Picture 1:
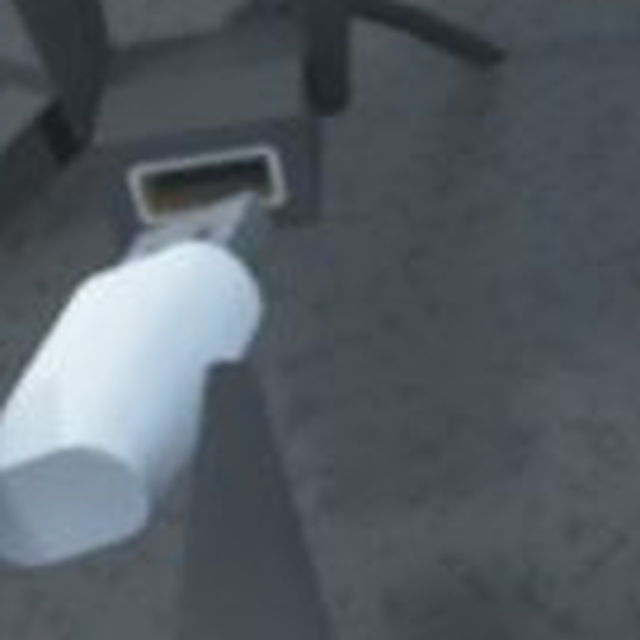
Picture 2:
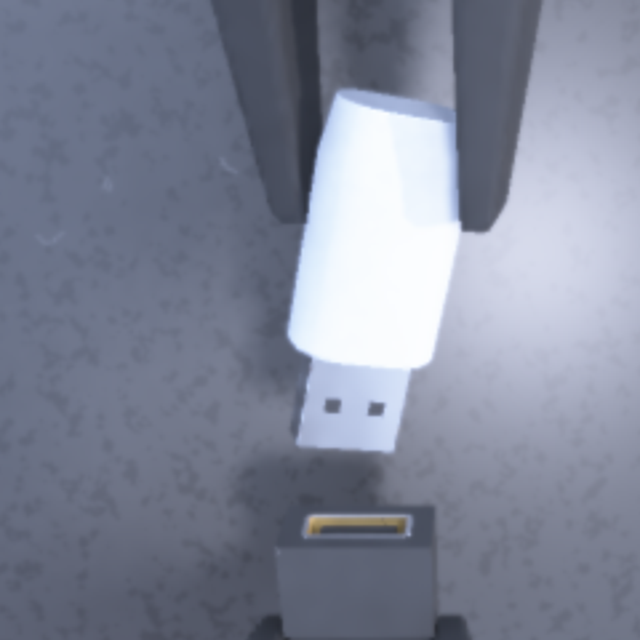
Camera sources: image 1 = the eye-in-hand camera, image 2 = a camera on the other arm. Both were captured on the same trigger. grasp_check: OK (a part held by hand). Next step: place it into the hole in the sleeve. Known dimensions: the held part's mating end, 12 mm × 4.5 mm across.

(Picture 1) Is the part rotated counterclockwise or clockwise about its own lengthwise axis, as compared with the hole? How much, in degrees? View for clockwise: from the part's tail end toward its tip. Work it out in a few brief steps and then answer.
Across its tip, its midline runs from (195, 211) to (222, 253)
Matched to the hole, that would run from (203, 210) to (214, 255)
So it's rolled about 20° counterclockwise
Answer: Counterclockwise, 20 deg
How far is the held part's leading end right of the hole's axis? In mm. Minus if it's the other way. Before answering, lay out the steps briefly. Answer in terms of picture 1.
Tip at (209, 232), hole at (207, 185)
Gap along the axis ≈ 12.1 mm
Pushed straight in, it lands at (215, 169)
Its miss has a component of 6.5 px right
Scale that way ≈ 11.02 px/mm
Offset = 6.5 / 11.02 = 0.6 mm
Answer: +0.6
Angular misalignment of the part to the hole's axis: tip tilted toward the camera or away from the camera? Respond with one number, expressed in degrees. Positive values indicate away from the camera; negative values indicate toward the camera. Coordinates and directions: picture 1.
-4
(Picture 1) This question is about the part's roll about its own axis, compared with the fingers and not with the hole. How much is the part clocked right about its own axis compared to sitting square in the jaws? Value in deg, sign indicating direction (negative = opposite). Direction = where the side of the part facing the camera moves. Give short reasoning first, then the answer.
Across its tip, its midline runs from (195, 211) to (222, 253)
Square in the fingers, that would run from (208, 210) to (209, 255)
So it's rolled about 30° left
Answer: -30
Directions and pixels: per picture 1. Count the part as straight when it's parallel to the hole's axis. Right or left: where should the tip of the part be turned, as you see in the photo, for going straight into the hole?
left
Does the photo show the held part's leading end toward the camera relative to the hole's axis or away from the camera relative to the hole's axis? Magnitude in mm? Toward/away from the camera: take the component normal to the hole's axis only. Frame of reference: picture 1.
Toward, 1.7 mm
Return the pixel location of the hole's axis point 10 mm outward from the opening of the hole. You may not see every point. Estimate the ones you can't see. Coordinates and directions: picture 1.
(201, 237)
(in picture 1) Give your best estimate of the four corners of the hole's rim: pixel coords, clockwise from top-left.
(136, 173), (268, 152), (278, 198), (147, 218)
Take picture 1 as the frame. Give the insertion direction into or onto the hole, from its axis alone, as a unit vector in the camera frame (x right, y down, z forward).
[0.00, -0.50, 0.87]
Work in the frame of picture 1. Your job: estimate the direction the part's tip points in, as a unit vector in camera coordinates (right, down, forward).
[0.23, -0.52, 0.82]
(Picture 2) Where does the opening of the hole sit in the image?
(357, 525)
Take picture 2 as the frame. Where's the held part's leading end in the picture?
(341, 442)
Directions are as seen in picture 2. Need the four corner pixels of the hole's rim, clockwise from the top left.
(311, 516), (407, 516), (405, 534), (306, 534)
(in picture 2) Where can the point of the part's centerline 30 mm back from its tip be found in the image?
(389, 196)
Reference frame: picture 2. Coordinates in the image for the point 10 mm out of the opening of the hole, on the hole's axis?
(352, 453)
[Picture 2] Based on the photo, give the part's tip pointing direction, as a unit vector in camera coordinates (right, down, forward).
[-0.24, 0.85, 0.48]
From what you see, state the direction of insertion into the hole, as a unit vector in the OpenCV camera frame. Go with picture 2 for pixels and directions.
[0.00, 0.87, 0.50]
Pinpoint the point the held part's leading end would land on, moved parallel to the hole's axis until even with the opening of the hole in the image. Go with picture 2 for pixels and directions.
(347, 531)
